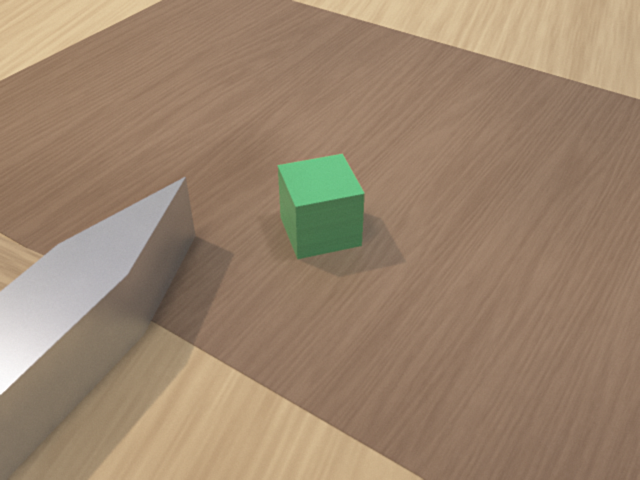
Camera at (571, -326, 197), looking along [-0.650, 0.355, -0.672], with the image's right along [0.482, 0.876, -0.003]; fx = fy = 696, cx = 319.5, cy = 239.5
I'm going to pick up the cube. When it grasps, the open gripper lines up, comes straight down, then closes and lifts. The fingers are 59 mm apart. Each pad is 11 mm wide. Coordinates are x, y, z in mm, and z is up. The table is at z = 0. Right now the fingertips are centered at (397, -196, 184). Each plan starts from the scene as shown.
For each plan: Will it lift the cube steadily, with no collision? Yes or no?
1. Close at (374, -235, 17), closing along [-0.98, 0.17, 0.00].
Yes
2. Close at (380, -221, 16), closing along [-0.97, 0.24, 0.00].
Yes
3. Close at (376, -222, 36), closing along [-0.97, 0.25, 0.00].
No
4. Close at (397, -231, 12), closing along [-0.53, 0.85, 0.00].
No
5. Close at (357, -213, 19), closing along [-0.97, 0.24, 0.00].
No
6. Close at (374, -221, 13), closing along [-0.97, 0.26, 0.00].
Yes
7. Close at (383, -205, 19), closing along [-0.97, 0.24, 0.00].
Yes
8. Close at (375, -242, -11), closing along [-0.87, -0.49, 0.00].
No
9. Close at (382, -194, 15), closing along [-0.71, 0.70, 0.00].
No
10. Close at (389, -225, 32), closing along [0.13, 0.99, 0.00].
No
